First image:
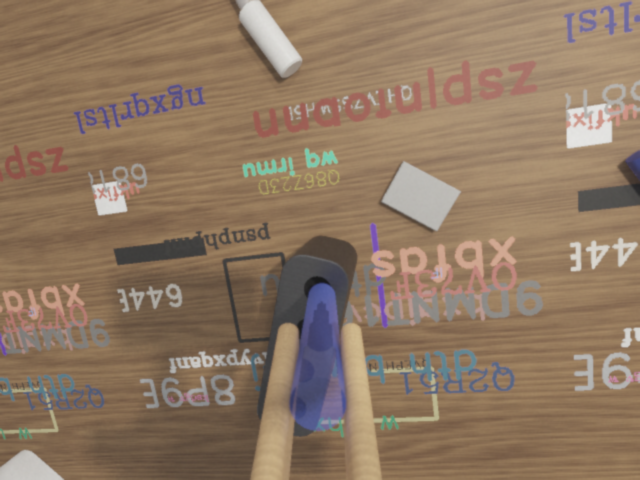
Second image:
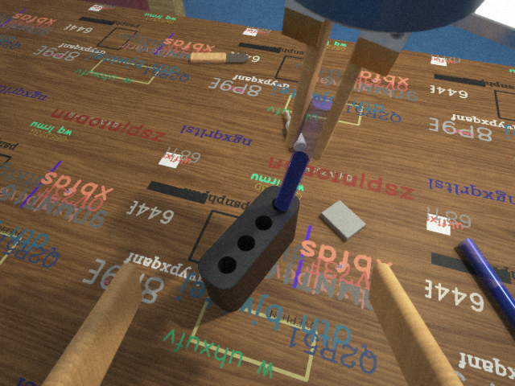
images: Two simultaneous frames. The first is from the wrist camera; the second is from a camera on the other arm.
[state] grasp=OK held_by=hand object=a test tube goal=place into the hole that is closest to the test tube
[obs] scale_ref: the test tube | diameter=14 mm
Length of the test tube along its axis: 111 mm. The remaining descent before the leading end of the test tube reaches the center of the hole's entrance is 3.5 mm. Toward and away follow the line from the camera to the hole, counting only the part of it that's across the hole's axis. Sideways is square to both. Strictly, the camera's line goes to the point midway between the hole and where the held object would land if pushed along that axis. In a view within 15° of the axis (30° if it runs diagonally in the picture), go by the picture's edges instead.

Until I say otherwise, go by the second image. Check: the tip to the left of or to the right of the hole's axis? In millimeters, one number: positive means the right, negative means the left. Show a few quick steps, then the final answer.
Tip at [282, 205], hole at [279, 204]
Gap along the axis ≈ 3.5 mm
Pushed straight in, it lands at [281, 207]
Its miss has a component of 2.2 px to the right
Scale that way ≈ 1.12 px/mm
Offset = 2.2 / 1.12 = 2.0 mm
Final answer: +2.0
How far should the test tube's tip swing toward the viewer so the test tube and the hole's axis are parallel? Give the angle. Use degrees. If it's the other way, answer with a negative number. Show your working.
Tip at [282, 205]
50 mm back along its center line: [296, 167]
If it were straight, that would be at [285, 167]
The difference has a component of 1.5 px away from the viewer
At about 1.0 px/mm, that's 1.5 / 1.0 = 1.5 mm
Its rear end leans asin(1.5 / 50) = 2° that way, so its tip points toward the viewer
Final answer: -2
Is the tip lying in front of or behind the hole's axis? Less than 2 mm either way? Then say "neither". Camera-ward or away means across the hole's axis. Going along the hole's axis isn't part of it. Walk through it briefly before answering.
The second image: tip at [282, 205], hole at [279, 204]
The first image: tip at [321, 296], hole at [317, 289]
Let g be the gap along the axis, d the offset away from the second image's camera, and s the offset to the right in the second image
s ≈ 2.0 mm
In the second image it looks -0.6 mm out along the axis: 0.57 g + 0.82 d = -0.6
In the first image it looks 1.7 mm out along the axis: 0.35 g - 0.62 d - 0.7 s = 1.7
Solving: g = 3.4 mm, d = -3.1 mm
Final answer: In front
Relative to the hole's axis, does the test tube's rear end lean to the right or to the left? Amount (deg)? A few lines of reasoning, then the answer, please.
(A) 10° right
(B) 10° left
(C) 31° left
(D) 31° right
Tip at [282, 205]
50 mm back along its center line: [296, 167]
If it were straight, that would be at [285, 167]
The difference has a component of 11.7 px to the right
At about 1.33 px/mm, that's 11.7 / 1.33 = 8.8 mm
Its rear end leans asin(8.8 / 50) = 10° that way, so its tip points to the left
Final answer: A
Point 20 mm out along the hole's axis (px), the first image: [310, 302]
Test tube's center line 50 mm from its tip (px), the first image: [320, 326]
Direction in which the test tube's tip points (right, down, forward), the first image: [0.00, -0.12, 0.99]
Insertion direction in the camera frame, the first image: [0.16, -0.20, 0.97]
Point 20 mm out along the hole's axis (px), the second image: [280, 190]
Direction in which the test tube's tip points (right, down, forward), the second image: [-0.17, 0.58, 0.80]
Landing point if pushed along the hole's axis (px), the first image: [323, 294]
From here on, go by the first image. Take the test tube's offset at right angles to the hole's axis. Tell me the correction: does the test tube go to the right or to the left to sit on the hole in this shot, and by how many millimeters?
To the left, 3.6 millimeters
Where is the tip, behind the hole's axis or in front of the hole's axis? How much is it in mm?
Behind, 0.6 mm
